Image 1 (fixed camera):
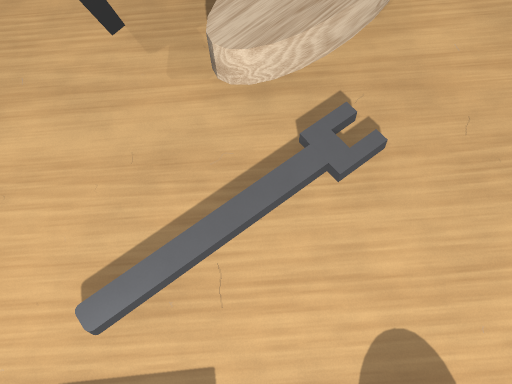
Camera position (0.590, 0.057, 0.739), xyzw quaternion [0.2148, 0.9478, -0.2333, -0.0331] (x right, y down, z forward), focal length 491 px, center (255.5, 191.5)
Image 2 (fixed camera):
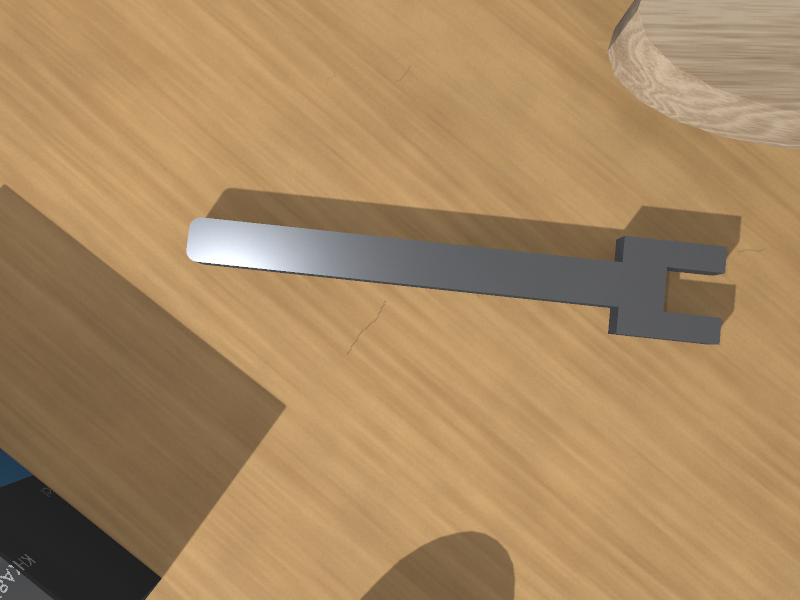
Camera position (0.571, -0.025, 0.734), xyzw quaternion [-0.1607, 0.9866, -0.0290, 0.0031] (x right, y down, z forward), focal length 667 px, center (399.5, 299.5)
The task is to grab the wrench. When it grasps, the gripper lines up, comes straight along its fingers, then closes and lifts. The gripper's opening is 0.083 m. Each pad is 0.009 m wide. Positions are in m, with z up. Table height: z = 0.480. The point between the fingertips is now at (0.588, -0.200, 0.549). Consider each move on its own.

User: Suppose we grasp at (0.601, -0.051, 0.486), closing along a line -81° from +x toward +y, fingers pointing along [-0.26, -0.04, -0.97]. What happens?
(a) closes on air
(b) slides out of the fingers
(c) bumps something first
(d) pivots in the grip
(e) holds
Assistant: e

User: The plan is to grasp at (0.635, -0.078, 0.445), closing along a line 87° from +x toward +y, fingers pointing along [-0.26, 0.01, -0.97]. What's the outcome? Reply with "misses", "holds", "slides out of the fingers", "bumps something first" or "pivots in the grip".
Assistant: bumps something first

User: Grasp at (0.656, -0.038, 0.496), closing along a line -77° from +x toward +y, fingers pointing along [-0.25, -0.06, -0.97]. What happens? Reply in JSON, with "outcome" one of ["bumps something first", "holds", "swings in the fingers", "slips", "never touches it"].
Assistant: {"outcome": "never touches it"}

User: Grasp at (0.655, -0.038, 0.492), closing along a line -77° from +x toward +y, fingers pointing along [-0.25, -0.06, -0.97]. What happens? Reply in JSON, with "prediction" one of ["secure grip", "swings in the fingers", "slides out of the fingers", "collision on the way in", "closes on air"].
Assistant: {"prediction": "closes on air"}
